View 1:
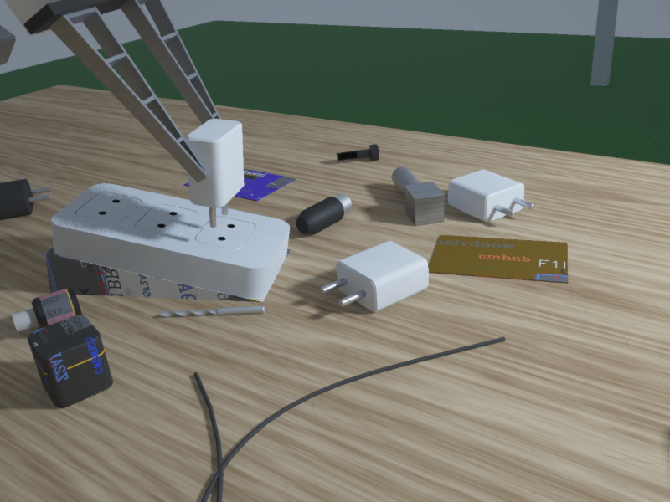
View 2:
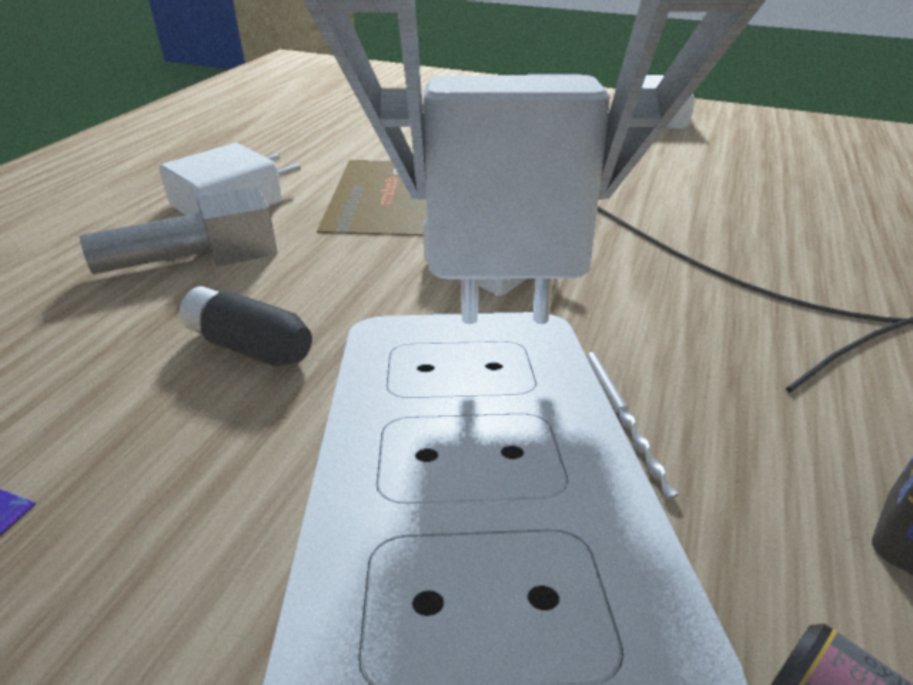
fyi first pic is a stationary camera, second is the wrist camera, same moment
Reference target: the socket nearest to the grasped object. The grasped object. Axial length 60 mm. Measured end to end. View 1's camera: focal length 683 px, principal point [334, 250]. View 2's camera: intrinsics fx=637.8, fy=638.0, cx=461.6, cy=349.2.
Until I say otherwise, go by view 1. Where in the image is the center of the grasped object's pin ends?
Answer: [219, 220]

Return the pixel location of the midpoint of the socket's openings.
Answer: [226, 232]

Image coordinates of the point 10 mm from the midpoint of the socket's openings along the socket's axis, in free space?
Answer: [227, 218]

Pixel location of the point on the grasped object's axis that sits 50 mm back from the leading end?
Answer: [215, 144]

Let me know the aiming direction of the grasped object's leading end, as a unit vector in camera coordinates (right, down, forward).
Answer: [-0.03, 0.88, 0.47]

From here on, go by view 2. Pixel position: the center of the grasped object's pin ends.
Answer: [505, 321]

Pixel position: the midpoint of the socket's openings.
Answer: [459, 367]

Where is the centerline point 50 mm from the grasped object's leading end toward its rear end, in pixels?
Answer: [512, 129]

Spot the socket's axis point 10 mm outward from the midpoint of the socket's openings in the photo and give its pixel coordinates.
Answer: [459, 334]

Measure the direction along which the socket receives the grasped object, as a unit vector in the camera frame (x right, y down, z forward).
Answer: [0.00, 0.90, 0.45]

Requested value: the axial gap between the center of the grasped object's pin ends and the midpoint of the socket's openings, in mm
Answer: 14 mm

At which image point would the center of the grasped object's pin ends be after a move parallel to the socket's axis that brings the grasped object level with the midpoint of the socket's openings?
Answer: [503, 368]

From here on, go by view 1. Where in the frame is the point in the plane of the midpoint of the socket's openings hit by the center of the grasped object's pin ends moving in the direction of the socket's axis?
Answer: [218, 240]

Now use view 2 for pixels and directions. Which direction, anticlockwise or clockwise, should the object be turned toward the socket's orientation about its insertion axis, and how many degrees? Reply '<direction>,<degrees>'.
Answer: anticlockwise,3

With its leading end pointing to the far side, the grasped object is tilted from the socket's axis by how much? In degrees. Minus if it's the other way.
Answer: +6

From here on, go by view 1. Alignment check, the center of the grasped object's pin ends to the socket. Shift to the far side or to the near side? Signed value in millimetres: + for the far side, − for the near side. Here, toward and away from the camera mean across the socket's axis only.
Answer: +11
